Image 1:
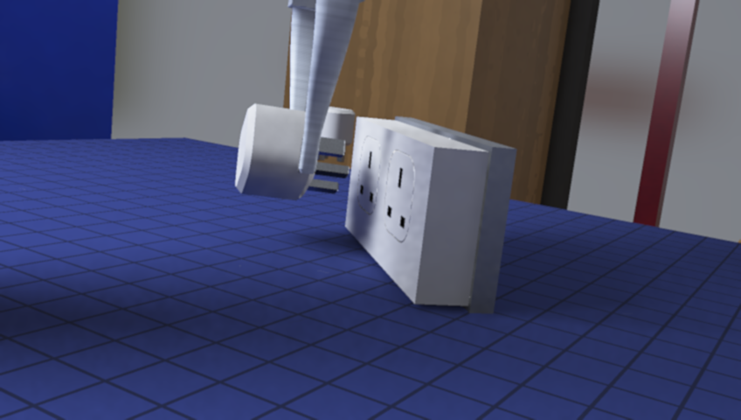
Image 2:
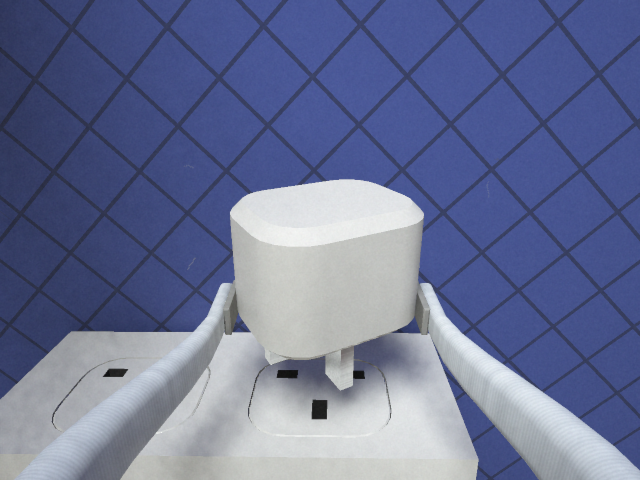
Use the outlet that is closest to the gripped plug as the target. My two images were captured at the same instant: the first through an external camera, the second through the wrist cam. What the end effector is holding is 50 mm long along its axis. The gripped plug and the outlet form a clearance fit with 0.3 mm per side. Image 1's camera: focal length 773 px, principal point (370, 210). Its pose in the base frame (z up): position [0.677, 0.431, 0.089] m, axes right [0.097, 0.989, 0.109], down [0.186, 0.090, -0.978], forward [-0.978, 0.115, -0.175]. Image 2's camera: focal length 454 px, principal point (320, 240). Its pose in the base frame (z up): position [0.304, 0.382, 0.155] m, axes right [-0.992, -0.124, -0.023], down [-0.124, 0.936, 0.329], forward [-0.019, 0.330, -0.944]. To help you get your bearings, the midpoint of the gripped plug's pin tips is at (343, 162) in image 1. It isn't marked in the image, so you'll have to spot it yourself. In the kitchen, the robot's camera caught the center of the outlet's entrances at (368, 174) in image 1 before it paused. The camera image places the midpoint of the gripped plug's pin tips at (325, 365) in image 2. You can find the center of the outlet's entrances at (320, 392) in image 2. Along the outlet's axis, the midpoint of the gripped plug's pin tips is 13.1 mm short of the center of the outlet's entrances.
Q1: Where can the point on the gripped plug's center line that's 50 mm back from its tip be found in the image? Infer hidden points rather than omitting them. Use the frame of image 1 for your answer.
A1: (242, 148)

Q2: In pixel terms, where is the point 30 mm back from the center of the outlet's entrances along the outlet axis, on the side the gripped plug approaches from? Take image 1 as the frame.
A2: (309, 170)

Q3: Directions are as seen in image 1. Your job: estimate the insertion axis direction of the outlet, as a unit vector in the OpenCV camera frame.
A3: [0.97, 0.06, 0.24]

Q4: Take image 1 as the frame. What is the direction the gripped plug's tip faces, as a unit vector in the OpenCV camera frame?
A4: [0.96, 0.12, 0.24]

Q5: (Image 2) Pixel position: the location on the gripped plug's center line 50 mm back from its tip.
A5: (326, 201)

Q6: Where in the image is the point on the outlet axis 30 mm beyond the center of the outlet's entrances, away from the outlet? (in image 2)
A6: (319, 306)

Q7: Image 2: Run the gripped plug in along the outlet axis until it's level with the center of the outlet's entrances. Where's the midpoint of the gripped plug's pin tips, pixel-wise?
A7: (325, 402)

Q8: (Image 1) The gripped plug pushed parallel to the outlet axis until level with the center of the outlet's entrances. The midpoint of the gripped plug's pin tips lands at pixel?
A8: (368, 165)

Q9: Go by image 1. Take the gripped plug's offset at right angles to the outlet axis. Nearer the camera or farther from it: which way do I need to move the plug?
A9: Nearer the camera.

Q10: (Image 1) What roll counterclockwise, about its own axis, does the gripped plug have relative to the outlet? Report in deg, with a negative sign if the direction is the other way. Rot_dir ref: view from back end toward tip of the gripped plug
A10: 30

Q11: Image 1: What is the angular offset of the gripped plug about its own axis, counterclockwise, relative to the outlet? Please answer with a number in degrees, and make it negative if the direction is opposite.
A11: 30

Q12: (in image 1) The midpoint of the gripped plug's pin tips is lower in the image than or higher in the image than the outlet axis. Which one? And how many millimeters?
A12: higher, 5 mm

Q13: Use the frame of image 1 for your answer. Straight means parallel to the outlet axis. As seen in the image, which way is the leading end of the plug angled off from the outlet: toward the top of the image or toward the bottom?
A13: bottom

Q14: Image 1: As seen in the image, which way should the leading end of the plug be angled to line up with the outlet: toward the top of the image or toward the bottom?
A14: top
